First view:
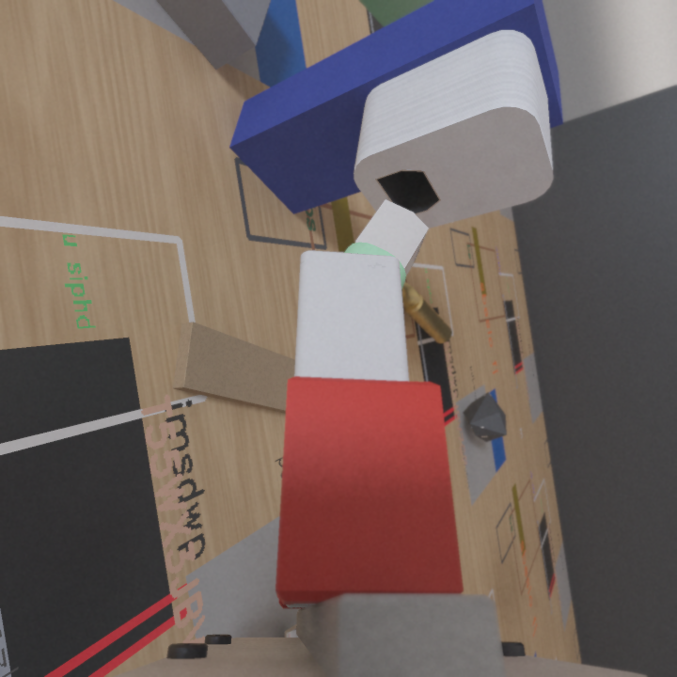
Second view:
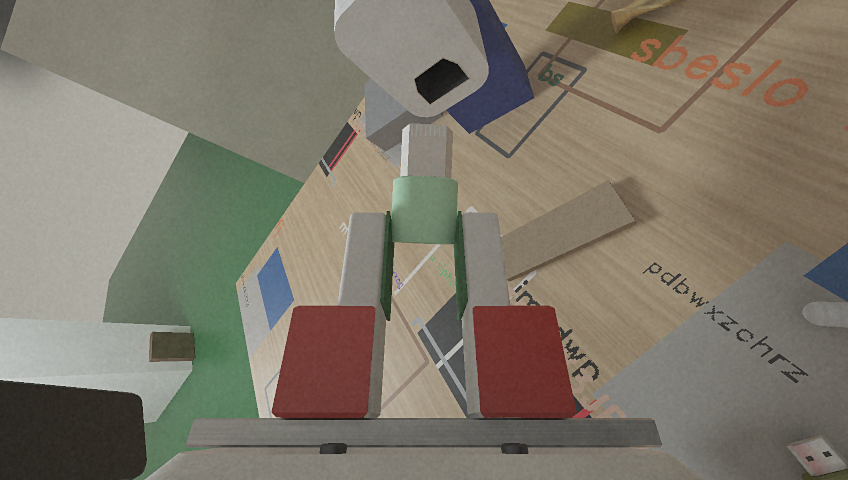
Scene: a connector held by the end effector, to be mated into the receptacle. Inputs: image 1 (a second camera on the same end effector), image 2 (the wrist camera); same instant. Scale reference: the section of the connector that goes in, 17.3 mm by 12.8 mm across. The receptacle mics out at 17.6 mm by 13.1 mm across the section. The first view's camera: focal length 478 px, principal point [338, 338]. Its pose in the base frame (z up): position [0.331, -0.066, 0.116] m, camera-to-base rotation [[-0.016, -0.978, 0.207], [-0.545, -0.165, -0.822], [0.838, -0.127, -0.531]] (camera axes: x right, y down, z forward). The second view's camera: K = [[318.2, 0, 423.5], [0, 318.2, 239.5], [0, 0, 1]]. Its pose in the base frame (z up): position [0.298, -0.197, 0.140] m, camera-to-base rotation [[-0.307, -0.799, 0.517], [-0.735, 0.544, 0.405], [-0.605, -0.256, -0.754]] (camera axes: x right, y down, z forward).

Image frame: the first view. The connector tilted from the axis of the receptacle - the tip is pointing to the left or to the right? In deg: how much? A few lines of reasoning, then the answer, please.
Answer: Tip at [400, 233]
10 mm back along its center line: [384, 257]
If it were straight, that would be at [397, 265]
The difference has a component of 12.8 px to the left
At about 3.94 px/mm, that's 12.8 / 3.94 = 3.2 mm
Its tail end leans asin(3.2 / 10) = 19° that way, so its tip points to the right
Final answer: 19 degrees right
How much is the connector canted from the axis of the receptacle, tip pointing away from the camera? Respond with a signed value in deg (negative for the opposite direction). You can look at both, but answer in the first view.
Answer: 11
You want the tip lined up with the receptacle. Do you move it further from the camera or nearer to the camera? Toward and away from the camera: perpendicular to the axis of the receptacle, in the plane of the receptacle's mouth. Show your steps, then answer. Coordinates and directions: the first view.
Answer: The first view: tip at [400, 233], receptacle at [410, 192]
The second view: tip at [427, 131], receptacle at [438, 80]
Let g be the gap along the axis, d the offset away from the first view's camera, and s the offset to the right in the first view
s ≈ -1.7 mm
In the first view it looks 10.5 mm out along the axis: 0.73 g + 0.68 d + 0.01 s = 10.5
In the second view it looks -6.3 mm across the axis (right is positive): 1.0 d + 0.02 s = -6.3
Solving: g = 20.2 mm, d = -6.3 mm
Final answer: Further
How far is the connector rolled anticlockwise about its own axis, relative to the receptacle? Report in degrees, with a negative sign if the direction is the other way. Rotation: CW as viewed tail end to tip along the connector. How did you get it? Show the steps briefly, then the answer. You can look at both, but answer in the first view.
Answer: Across its tip, its midline runs from [378, 223] to [422, 244]
Matched to the receptacle, that would run from [380, 236] to [421, 231]
So it's rolled about 38° clockwise
Final answer: -38
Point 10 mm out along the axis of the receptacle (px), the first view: [408, 219]
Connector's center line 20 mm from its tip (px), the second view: [425, 188]
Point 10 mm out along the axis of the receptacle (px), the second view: [442, 101]
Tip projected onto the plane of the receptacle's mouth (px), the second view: [422, 87]
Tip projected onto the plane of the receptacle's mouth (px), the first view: [406, 176]
